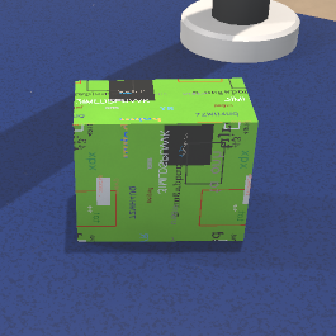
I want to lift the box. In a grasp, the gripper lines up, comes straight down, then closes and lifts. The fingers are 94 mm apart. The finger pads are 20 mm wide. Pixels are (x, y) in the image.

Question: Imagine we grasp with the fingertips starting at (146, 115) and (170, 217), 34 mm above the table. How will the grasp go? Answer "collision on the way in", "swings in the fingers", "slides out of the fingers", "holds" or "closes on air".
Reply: holds
